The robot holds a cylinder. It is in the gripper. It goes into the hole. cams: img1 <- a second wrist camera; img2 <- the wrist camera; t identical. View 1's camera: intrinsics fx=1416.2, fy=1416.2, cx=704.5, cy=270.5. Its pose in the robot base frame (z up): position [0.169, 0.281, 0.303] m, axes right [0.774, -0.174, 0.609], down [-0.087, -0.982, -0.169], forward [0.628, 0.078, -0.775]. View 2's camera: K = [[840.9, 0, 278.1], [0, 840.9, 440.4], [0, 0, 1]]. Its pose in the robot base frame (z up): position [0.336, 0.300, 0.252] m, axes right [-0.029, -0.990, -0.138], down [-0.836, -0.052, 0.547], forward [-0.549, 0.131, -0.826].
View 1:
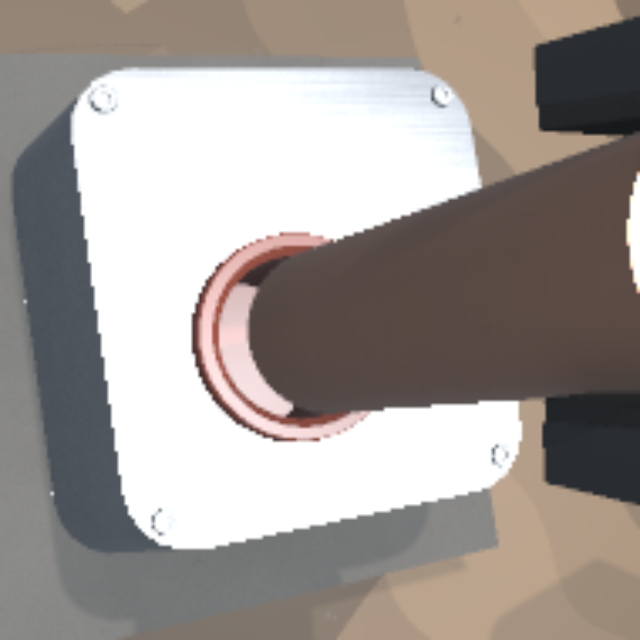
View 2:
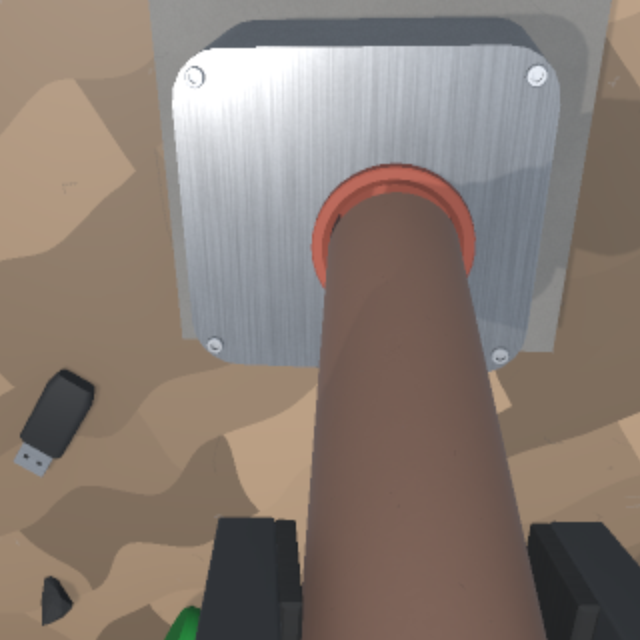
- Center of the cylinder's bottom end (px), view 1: (331, 330)
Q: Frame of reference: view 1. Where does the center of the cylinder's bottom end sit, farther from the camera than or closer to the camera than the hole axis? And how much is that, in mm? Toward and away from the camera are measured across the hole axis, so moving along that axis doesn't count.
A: 1.5 mm farther
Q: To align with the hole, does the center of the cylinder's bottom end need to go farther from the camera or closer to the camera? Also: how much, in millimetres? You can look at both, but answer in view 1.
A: 1.5 mm closer
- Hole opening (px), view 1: (304, 335)
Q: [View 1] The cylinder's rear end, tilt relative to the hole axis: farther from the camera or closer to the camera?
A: Closer
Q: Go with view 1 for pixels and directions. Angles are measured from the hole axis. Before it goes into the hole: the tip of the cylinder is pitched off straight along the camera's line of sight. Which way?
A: Away from the lens
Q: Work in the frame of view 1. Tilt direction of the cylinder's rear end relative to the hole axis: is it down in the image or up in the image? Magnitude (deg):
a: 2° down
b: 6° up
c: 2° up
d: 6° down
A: a
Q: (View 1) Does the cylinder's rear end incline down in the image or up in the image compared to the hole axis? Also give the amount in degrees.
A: 2° down
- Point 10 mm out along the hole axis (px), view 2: (390, 267)
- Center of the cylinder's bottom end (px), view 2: (393, 256)
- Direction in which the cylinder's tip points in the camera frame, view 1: [-0.57, 0.11, 0.82]
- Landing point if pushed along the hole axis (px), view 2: (394, 243)
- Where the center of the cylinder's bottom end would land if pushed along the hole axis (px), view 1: (313, 336)
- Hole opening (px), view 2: (392, 250)
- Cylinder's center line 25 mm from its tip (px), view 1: (388, 318)
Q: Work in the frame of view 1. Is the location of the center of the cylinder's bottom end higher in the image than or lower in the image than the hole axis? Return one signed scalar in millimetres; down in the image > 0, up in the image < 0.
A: +0.6
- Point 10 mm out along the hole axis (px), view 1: (327, 327)
